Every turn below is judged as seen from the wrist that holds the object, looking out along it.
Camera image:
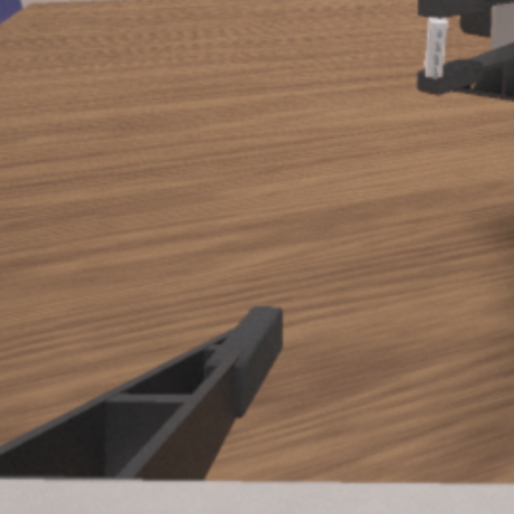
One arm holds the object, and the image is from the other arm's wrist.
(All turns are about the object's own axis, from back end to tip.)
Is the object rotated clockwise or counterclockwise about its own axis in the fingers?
Counterclockwise
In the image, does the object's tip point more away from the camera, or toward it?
Toward
